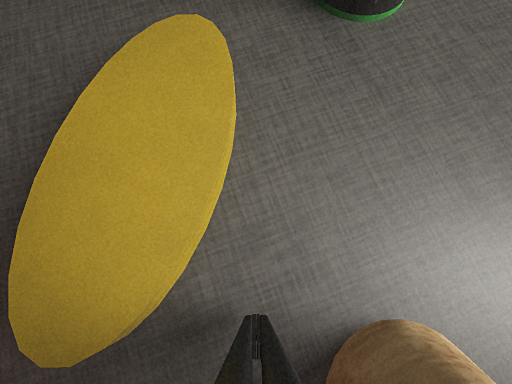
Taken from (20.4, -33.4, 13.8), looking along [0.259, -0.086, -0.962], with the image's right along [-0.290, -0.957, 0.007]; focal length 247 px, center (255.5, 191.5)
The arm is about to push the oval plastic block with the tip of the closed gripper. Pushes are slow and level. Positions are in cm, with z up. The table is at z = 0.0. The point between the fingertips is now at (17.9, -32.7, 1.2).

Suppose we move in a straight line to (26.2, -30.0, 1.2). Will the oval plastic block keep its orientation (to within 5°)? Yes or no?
Yes

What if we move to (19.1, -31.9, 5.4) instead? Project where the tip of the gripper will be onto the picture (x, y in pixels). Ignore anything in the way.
(220, 318)
